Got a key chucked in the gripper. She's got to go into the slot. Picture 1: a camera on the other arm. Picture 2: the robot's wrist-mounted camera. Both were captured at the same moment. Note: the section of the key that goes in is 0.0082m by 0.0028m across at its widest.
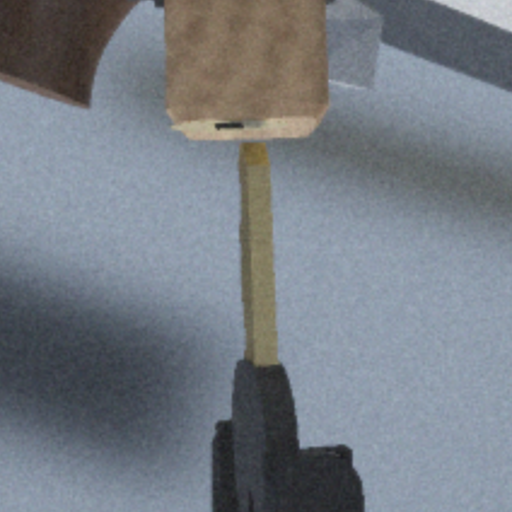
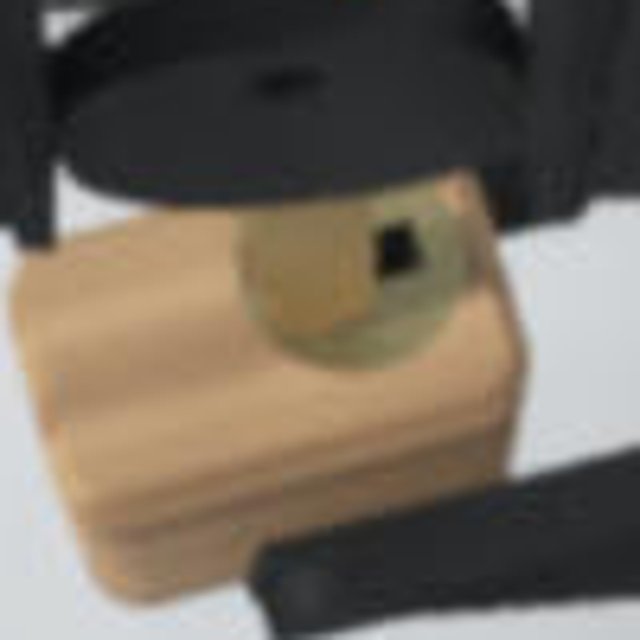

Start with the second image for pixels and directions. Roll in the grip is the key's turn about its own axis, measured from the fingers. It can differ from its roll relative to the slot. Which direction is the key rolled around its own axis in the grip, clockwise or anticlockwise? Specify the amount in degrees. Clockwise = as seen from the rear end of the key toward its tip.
anticlockwise, 3°

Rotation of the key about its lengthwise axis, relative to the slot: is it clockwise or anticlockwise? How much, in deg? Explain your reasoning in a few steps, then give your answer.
Across its tip, its midline runs from (282, 312) to (323, 308)
Matched to the slot, that would run from (283, 315) to (322, 304)
So it's rolled about 10° clockwise
Answer: clockwise, 10°

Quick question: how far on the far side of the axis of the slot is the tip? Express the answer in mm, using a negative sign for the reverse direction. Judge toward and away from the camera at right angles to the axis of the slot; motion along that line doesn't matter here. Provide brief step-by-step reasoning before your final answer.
The second image: tip at (303, 310), slot at (350, 262)
The first image: tip at (251, 143), slot at (229, 125)
Let g be the gap along the axis, d the offset away from the second image's camera, and s the offset to the right in the second image
s ≈ -3.0 mm
In the second image it looks -2.9 mm out along the axis: 0.3 g + 0.95 d + 0.02 s = -2.9
In the first image it looks 2.2 mm out along the axis: 1.0 g - 0.02 d - 0.09 s = 2.2
Solving: g = 1.9 mm, d = -3.6 mm
Answer: -3.6

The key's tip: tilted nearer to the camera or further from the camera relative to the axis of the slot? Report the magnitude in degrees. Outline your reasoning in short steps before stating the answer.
If it were straight, the key would be seen about 16° from end-on
It's seen about 16° from end-on
Its rear end leans 16 - 16 = 0°
Answer: 0°

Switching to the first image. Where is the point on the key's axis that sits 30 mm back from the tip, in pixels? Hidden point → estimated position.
(261, 385)

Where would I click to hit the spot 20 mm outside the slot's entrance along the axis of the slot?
(234, 291)

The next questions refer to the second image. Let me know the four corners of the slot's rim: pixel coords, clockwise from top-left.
(273, 256), (411, 217), (427, 268), (288, 307)

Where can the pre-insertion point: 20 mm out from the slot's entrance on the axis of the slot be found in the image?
(350, 156)

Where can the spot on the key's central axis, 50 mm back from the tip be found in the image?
(282, 10)

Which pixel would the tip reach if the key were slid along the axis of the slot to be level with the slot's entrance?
(303, 318)

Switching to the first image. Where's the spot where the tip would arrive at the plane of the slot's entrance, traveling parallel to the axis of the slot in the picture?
(251, 128)
